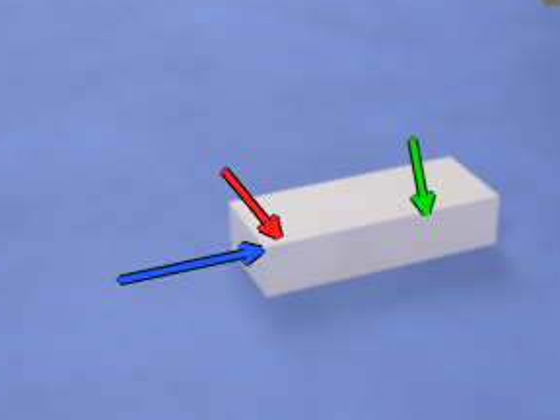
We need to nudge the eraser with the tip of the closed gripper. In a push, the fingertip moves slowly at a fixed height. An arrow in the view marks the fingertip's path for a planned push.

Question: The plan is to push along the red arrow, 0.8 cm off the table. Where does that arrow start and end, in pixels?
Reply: From (225, 171) to (277, 234)

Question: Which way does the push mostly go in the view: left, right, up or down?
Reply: down

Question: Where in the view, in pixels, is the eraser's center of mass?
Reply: (363, 223)

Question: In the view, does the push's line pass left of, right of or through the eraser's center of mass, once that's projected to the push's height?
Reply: Left of it

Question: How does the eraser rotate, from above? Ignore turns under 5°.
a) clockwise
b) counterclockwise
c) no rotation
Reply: b
